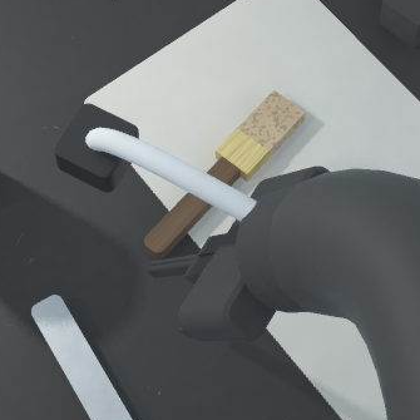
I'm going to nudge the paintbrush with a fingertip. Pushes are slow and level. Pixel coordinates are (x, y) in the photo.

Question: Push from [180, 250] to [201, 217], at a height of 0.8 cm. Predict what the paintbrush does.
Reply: It slides along with almost no turn.
